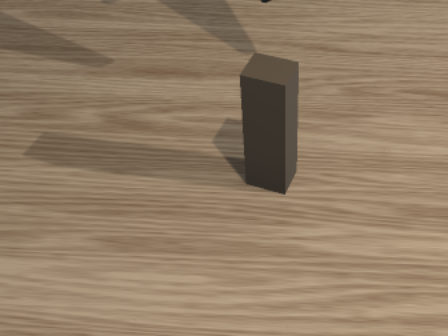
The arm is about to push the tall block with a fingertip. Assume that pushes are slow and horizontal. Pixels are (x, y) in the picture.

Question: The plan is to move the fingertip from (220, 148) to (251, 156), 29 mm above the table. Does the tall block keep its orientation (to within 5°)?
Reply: No
